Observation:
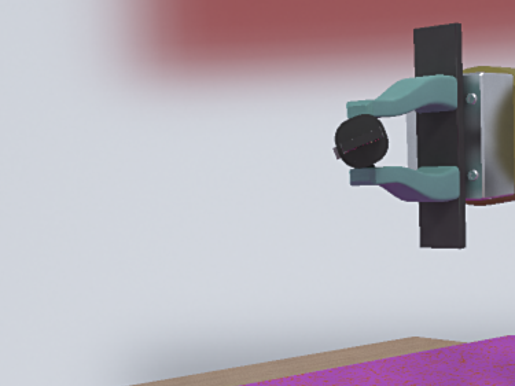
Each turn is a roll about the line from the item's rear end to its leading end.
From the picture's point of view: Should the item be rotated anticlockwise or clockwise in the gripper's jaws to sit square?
Clockwise
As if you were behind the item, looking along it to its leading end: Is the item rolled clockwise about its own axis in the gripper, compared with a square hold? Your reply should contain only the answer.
Yes
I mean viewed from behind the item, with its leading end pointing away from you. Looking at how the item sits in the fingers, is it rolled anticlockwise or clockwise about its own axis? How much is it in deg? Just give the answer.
19 degrees clockwise
